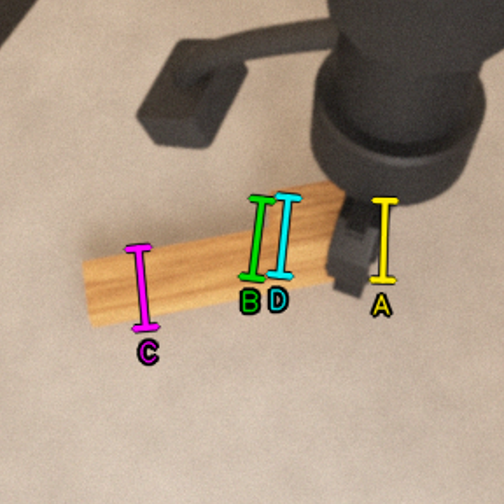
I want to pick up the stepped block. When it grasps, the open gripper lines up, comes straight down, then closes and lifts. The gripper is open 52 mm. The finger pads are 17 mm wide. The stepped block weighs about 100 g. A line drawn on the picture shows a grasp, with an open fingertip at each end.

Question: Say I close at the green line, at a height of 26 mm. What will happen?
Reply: It slips out as the fingers close.
